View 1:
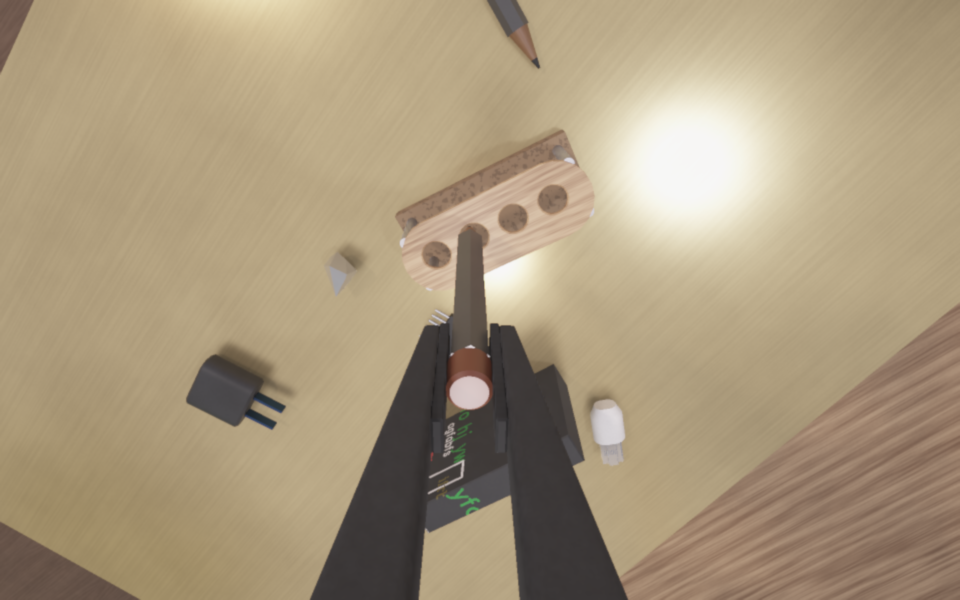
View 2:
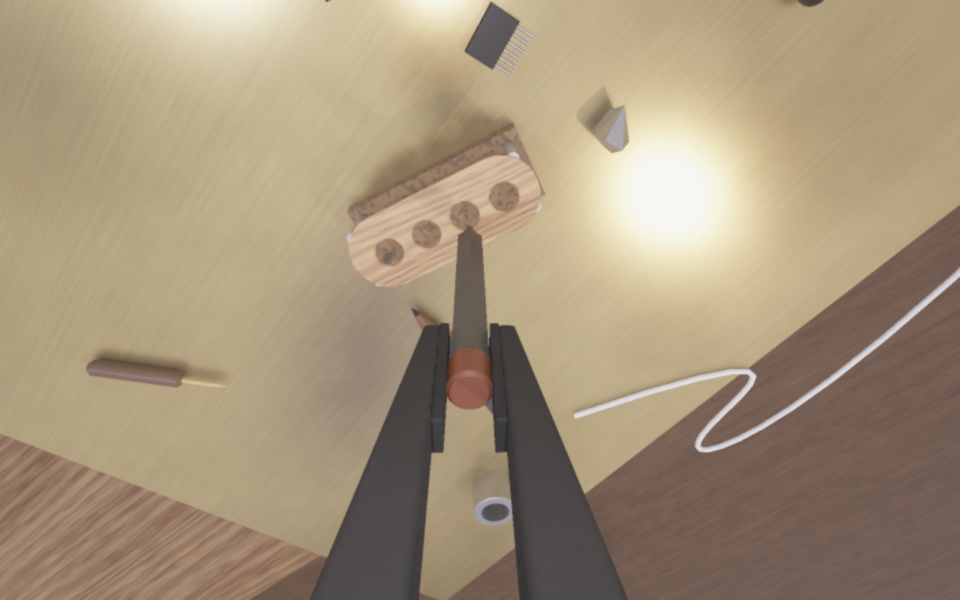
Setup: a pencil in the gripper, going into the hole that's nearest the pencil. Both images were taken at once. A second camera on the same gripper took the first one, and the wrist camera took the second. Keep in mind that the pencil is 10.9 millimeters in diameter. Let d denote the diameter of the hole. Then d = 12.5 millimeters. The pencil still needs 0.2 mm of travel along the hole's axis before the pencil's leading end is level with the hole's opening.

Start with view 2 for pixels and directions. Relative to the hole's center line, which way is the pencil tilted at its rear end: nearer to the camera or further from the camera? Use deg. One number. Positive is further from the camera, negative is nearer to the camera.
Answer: 0
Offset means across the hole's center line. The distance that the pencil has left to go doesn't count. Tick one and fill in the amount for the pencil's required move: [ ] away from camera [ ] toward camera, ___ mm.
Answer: Toward camera, 4.7 mm
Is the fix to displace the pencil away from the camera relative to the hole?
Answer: No
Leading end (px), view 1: [469, 227]
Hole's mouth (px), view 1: [474, 237]
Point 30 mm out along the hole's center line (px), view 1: [475, 263]
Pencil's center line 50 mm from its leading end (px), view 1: [469, 273]
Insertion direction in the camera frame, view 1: [-0.02, -0.44, 0.90]
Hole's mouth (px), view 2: [464, 216]
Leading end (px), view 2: [469, 227]
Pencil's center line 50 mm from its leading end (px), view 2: [469, 273]
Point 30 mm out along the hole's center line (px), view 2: [464, 240]
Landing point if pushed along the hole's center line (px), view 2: [469, 226]
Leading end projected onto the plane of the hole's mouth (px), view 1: [469, 226]
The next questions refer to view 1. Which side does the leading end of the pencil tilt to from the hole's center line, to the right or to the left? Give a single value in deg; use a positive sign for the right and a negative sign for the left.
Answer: 0
